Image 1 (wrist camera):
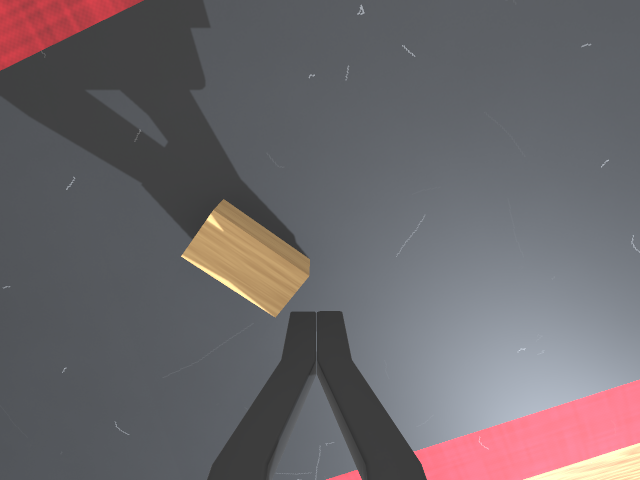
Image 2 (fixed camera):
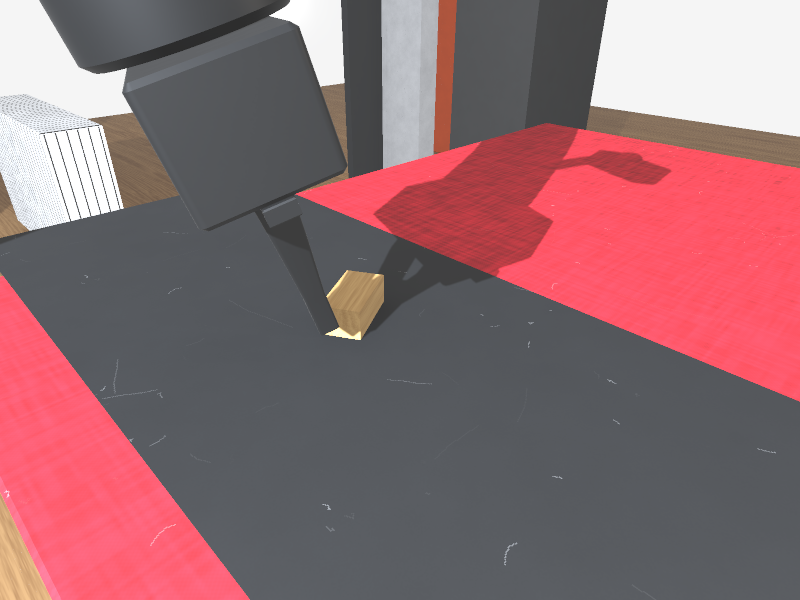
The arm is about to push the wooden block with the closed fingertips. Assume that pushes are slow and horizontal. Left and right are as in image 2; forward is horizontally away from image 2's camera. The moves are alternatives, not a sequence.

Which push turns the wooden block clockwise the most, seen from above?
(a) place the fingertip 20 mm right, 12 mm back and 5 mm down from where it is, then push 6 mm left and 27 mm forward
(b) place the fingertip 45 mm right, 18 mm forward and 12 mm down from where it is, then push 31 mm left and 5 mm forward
(b)
